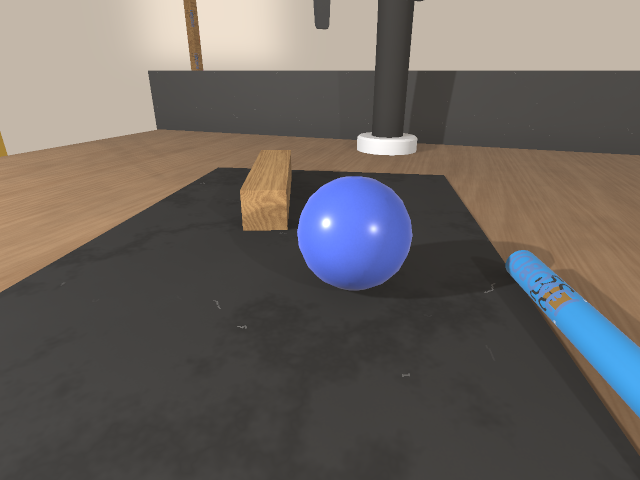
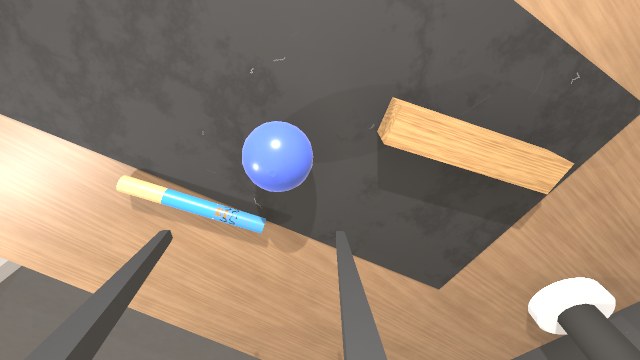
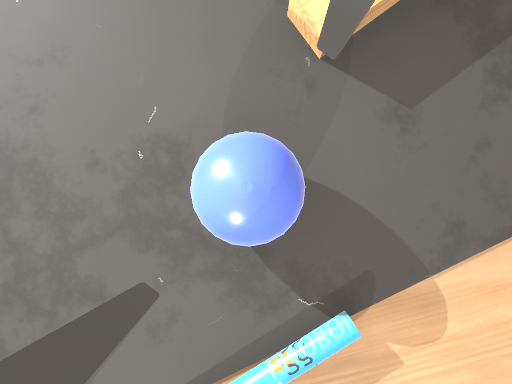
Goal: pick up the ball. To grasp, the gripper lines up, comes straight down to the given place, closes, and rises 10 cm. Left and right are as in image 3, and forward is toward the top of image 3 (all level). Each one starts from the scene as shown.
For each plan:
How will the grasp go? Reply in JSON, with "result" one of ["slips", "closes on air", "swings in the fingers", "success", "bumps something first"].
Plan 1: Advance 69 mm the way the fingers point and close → {"result": "slips"}
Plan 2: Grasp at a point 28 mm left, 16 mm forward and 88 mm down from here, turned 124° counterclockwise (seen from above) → {"result": "bumps something first"}
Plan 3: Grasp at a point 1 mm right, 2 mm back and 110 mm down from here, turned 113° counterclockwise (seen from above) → {"result": "success"}
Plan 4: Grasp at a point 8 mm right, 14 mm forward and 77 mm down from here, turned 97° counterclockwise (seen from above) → {"result": "slips"}
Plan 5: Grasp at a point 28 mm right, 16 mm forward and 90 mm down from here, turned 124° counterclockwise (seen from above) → {"result": "bumps something first"}
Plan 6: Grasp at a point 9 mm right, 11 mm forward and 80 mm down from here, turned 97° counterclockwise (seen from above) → {"result": "slips"}
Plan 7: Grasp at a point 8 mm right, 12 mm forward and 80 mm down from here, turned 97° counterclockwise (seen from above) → {"result": "slips"}
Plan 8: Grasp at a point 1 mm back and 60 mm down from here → {"result": "closes on air"}
